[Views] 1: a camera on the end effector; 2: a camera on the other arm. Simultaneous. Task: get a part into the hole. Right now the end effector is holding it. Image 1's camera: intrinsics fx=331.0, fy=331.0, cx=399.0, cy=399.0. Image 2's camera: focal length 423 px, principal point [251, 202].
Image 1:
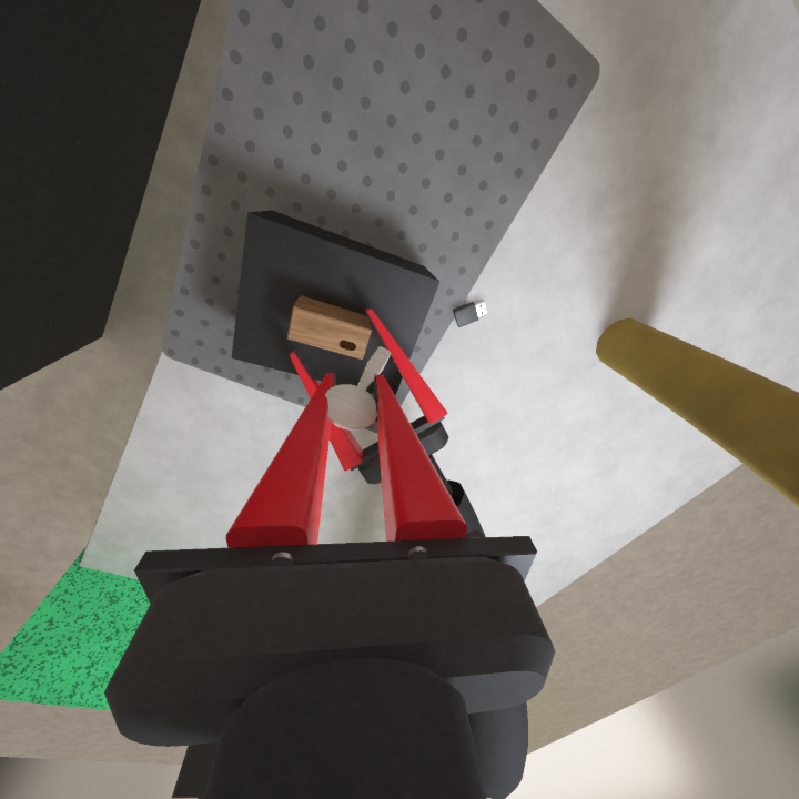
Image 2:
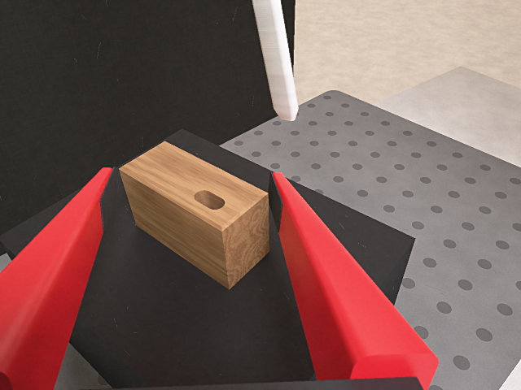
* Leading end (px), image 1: [385, 349]
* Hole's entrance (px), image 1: [347, 345]
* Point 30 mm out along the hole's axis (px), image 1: [346, 359]
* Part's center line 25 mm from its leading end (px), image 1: [379, 359]
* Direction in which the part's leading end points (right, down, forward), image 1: [0.13, -0.41, 0.90]
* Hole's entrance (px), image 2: [209, 199]
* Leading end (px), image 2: [287, 118]
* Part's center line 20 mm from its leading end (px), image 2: [277, 62]
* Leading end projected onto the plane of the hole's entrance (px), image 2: [286, 199]
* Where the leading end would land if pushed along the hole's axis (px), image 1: [382, 333]
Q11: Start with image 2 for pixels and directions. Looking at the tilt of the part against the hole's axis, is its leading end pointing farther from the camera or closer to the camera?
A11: Closer
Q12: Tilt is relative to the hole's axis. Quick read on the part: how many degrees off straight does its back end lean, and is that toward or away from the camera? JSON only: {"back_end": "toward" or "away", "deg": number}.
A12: {"back_end": "away", "deg": 11}
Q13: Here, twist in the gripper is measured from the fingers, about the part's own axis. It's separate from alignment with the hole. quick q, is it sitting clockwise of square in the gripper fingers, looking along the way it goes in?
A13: yes
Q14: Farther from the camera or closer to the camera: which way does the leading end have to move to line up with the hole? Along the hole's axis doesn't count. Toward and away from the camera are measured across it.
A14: Farther
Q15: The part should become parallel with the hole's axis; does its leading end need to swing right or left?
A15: Left
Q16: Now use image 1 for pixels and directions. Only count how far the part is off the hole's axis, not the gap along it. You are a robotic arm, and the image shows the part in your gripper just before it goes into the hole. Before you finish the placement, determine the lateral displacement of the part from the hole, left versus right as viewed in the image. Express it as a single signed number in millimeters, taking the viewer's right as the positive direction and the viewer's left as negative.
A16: +30.1 mm
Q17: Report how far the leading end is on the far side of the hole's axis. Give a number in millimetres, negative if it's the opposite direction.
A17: -10.9
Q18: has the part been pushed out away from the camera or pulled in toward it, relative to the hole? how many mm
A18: pulled in toward the camera, 10.9 mm
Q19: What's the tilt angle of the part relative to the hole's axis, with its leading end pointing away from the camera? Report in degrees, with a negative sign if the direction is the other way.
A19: 6
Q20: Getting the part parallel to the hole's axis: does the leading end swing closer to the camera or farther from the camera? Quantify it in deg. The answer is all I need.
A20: 6° closer
